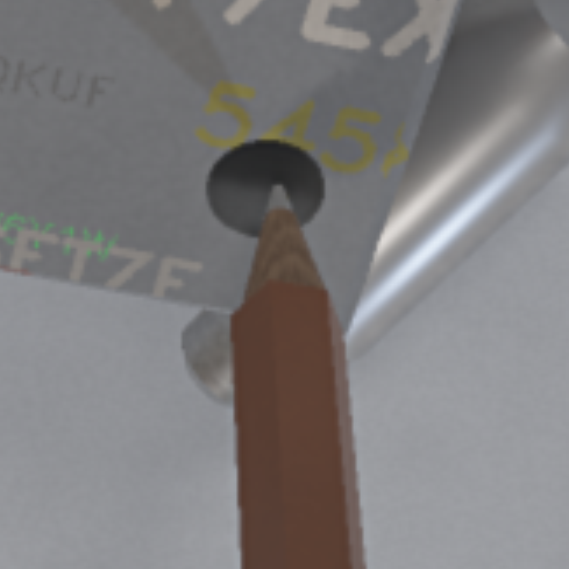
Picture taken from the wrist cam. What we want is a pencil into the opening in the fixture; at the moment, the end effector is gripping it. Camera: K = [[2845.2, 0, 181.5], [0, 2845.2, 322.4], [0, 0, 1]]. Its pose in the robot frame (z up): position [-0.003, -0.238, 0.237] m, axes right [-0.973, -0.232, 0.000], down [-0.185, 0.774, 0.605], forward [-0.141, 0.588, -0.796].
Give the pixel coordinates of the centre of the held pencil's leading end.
(278, 189)
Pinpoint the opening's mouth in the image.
(265, 189)
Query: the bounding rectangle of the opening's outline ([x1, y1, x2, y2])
[206, 139, 324, 237]
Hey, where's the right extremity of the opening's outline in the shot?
(325, 186)
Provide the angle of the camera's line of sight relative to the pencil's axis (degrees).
35°
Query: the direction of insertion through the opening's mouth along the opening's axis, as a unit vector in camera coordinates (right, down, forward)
[0.00, -0.61, 0.80]
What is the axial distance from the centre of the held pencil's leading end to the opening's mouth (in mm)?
3.7 mm
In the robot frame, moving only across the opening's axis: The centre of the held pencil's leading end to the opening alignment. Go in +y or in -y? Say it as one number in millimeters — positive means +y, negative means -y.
2.7
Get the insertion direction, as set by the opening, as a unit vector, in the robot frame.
[0.00, 0.00, -1.00]
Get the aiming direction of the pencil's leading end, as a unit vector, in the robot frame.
[0.01, 0.00, -1.00]
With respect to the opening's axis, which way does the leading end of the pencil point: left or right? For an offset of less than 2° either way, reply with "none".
none
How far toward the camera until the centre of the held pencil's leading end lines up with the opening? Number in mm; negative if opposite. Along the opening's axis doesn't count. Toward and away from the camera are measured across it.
-2.5
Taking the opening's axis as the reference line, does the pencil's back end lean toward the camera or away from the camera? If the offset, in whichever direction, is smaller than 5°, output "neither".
neither
